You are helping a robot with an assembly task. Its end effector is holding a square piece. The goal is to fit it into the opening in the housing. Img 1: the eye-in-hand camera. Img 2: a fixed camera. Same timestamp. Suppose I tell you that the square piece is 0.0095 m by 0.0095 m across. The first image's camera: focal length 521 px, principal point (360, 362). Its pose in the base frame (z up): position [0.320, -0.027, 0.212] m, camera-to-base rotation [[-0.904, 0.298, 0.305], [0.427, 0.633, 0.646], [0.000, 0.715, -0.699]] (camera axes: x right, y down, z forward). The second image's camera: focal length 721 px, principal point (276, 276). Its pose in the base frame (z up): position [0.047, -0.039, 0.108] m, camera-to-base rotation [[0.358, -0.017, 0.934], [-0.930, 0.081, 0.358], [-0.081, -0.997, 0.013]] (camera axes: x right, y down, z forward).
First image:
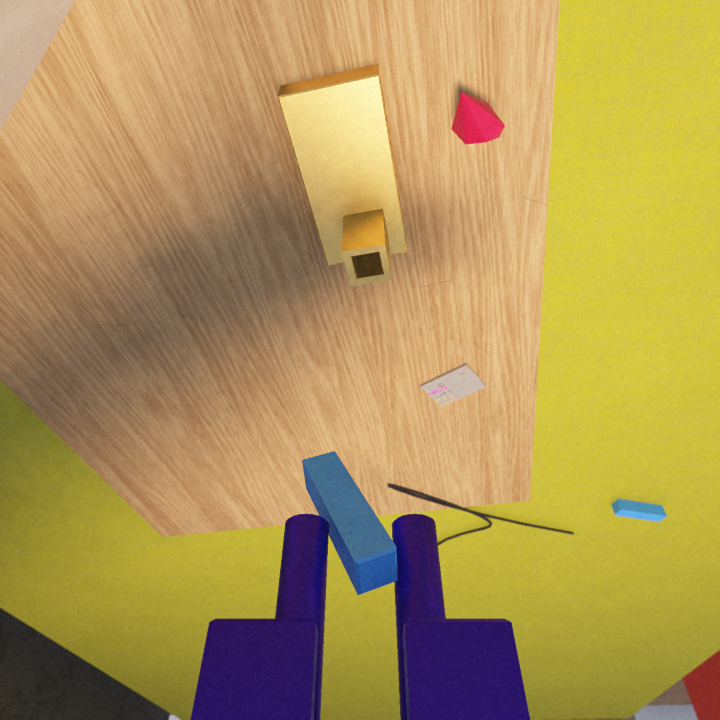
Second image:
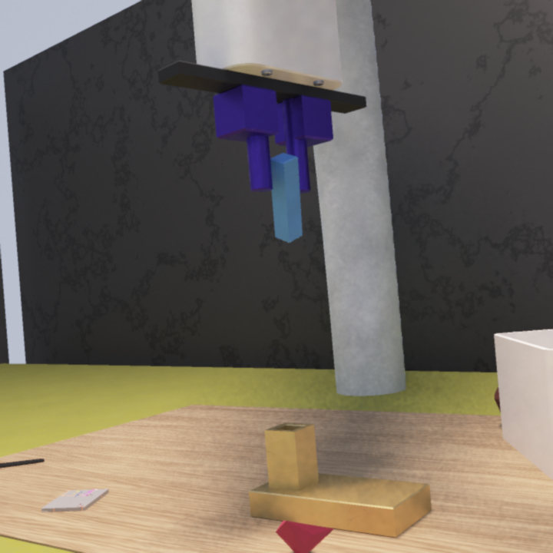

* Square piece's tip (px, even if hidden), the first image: (319, 468)
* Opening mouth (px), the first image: (367, 266)
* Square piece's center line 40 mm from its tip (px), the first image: (374, 565)
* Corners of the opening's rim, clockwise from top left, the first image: (351, 257), (378, 252), (383, 275), (356, 279)
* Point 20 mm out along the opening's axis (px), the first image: (367, 297)
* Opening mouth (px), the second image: (289, 427)
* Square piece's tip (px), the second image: (288, 237)
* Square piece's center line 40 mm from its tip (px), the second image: (283, 161)
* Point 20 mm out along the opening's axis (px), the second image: (286, 385)
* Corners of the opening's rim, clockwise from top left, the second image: (273, 429), (286, 424), (305, 425), (292, 430)
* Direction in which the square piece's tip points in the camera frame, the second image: [0.07, 0.86, 0.51]
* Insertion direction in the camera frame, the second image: [0.08, 1.00, -0.01]
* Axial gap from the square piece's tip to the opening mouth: 91 mm
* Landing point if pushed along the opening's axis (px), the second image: (303, 420)
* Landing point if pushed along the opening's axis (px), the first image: (332, 274)
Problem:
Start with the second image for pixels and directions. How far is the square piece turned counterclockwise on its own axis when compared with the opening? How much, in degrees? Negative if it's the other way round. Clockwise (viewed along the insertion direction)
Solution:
-11
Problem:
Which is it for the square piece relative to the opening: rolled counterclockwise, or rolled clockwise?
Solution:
Clockwise
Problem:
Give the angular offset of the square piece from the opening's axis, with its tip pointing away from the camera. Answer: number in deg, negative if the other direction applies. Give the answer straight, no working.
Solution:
31
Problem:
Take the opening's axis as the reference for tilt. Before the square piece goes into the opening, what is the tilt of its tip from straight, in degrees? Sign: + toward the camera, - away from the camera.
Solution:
-31°
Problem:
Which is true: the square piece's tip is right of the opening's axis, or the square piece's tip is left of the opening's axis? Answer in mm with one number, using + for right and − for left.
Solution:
7
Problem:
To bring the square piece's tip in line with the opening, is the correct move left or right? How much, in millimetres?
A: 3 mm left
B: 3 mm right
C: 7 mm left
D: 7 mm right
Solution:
C
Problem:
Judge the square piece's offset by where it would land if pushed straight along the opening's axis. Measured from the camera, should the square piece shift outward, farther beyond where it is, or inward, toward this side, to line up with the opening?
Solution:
Inward
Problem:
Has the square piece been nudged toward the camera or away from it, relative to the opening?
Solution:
Away from it
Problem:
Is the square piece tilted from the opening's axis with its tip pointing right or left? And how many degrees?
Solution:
0 degrees
